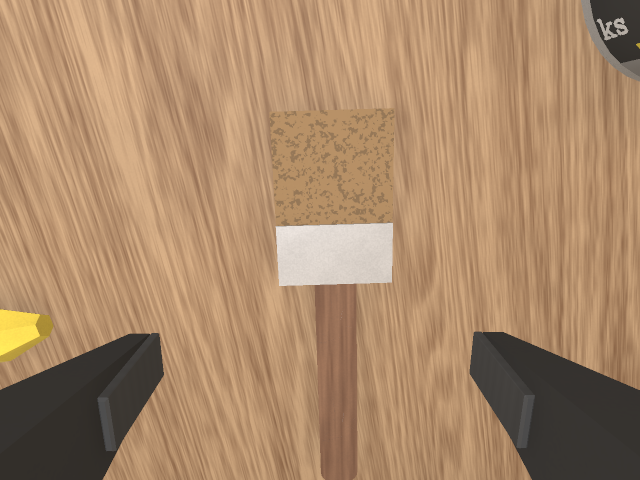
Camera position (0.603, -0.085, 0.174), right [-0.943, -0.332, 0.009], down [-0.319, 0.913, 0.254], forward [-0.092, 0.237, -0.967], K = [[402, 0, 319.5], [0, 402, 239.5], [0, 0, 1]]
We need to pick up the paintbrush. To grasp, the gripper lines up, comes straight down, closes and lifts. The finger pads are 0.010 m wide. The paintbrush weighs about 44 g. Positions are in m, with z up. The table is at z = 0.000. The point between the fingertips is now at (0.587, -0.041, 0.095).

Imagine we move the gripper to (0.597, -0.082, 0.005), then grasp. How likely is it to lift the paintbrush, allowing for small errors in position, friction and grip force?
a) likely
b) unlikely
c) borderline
a
